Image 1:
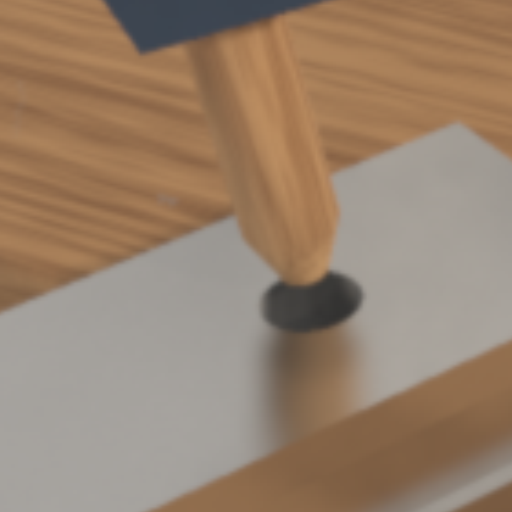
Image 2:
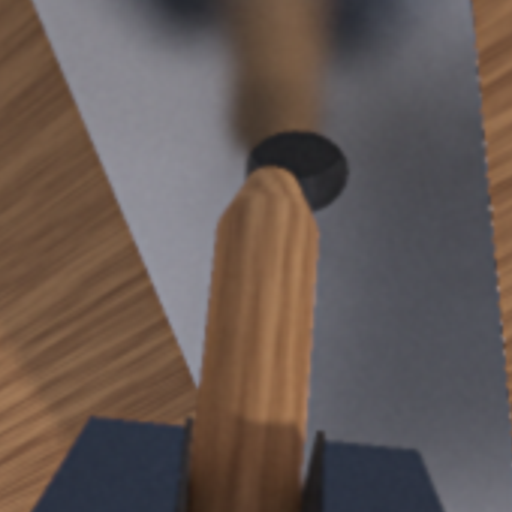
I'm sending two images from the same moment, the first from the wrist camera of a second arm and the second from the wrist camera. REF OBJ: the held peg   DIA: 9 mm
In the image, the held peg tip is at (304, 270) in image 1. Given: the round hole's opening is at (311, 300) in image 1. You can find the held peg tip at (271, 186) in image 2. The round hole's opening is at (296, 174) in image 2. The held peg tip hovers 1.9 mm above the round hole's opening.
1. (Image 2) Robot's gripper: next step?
Swing the held peg's rear end 6° closer to the camera, pivoting on its tip. Shift the held peg 2 mm right. Then push it straight in.
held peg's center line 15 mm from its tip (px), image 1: (264, 132)
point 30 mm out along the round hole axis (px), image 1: (265, 10)
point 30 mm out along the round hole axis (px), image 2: (287, 437)
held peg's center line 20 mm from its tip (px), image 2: (255, 371)
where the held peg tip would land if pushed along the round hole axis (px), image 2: (272, 171)
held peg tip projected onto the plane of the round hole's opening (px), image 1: (307, 287)
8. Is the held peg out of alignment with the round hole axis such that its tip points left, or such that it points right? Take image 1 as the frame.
right
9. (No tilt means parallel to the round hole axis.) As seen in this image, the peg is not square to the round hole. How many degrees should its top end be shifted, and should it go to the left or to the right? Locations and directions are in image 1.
6 degrees, to the right
